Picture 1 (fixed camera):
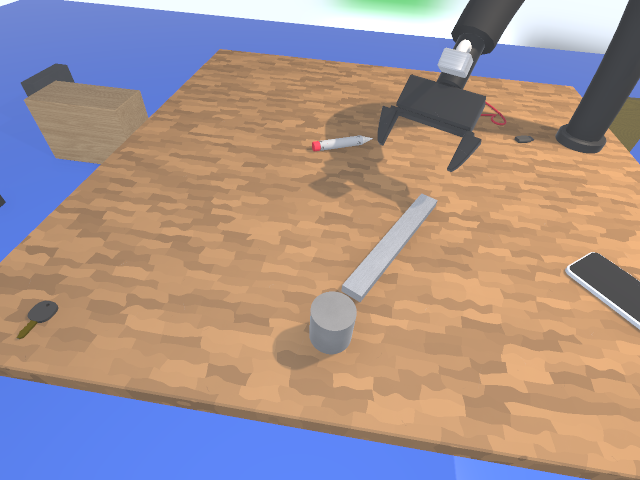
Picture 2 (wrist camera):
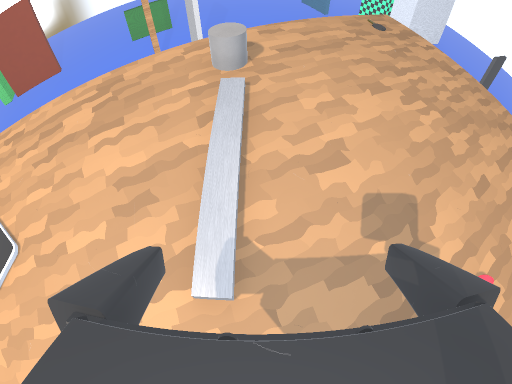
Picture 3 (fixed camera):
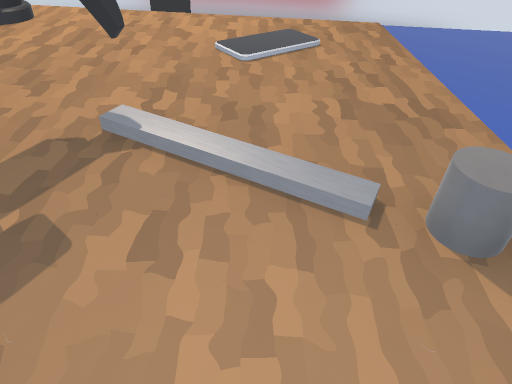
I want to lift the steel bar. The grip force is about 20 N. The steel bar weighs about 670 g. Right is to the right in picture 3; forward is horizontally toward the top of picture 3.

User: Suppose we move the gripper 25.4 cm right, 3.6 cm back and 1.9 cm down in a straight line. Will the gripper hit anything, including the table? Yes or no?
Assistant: No
